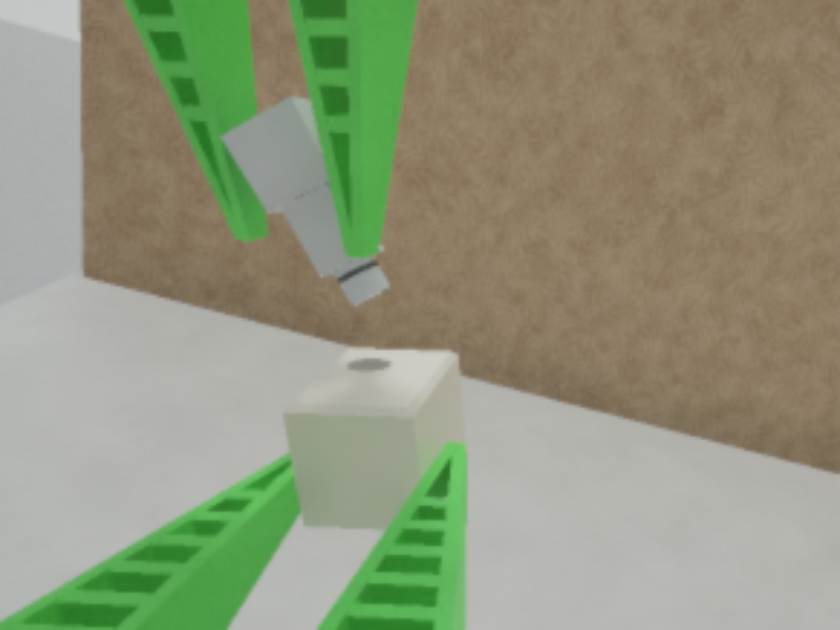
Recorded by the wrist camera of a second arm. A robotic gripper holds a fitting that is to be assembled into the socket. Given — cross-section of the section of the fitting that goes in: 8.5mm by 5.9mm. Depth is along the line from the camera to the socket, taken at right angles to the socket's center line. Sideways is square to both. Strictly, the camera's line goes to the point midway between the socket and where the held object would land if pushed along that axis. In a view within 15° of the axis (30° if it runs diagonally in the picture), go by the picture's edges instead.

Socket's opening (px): (368, 364)
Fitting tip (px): (371, 296)
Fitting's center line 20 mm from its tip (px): (318, 203)
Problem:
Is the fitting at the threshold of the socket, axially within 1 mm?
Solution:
No
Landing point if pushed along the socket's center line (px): (379, 361)
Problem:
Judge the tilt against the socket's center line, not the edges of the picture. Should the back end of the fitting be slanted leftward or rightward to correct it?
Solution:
It should be slanted rightward.
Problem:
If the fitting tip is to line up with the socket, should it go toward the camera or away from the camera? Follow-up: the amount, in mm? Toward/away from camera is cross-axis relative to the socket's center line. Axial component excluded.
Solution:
Toward, 1.0 mm
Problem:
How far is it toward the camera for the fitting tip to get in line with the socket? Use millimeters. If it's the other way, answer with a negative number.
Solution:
+1.0
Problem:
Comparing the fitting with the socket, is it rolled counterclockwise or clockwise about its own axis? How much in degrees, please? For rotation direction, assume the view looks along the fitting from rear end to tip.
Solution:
Hard to tell from this view: probably between 16° clockwise and 14° counterclockwise. I'd look again from closer, or from another side.
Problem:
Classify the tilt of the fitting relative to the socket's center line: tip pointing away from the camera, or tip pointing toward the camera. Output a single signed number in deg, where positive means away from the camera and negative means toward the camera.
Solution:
-21
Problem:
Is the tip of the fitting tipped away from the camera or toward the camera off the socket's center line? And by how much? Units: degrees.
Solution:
Toward, 21°
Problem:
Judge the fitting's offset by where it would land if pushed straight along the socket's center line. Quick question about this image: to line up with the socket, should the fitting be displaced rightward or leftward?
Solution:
It should be displaced leftward.
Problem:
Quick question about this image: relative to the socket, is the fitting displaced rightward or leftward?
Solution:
It's displaced rightward.
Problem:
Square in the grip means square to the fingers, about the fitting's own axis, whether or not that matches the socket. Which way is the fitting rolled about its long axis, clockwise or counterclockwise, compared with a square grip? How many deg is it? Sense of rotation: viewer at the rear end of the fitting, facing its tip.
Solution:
Can't tell exactly from this view: somewhere between 11° counterclockwise and 41° counterclockwise. I'd look again from closer, or from another side.
